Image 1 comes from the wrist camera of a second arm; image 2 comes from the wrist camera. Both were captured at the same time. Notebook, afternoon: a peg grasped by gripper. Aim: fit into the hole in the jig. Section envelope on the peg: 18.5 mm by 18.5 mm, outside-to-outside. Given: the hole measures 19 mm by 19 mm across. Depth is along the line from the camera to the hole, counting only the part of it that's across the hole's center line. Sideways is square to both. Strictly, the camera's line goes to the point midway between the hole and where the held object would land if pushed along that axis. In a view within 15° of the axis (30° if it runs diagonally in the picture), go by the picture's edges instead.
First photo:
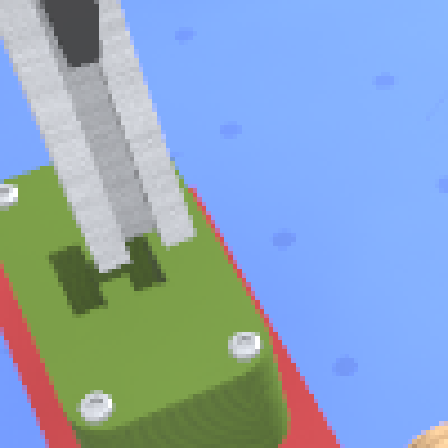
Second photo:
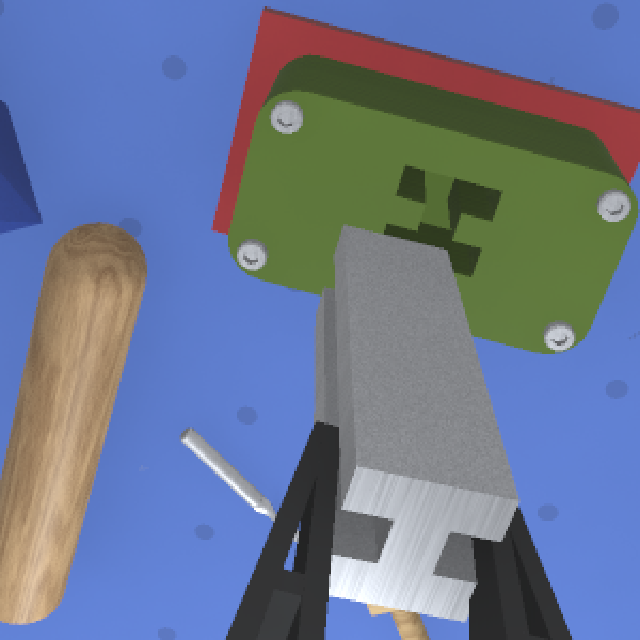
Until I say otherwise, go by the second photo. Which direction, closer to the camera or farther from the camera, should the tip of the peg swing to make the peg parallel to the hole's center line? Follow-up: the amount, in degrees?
0°
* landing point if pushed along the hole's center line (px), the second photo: [382, 239]
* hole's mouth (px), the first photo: [107, 268]
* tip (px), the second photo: [380, 283]
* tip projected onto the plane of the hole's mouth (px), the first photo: [154, 286]

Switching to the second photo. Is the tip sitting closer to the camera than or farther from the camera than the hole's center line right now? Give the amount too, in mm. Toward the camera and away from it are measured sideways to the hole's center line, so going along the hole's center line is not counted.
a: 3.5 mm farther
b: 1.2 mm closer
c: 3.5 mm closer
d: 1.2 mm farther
a
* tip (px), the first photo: [133, 225]
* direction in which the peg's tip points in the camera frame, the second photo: [-0.02, -0.37, 0.93]
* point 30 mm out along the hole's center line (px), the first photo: [66, 157]

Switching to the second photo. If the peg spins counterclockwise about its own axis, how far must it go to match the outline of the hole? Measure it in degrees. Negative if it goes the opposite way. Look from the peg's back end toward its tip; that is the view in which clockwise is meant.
1
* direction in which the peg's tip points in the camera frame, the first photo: [0.11, 0.67, 0.73]
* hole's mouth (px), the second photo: [439, 222]

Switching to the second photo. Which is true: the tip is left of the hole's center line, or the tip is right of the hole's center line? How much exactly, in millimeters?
10.9 mm left

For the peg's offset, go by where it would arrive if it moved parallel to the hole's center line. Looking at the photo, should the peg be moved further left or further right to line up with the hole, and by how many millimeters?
Further right, 10.9 mm
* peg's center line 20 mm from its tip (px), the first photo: [102, 141]

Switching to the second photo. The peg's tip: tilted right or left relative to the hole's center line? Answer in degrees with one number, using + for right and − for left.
-5

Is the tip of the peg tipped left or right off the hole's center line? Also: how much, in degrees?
5° left
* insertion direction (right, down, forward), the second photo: [0.07, -0.36, 0.93]
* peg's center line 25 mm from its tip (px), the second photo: [390, 367]
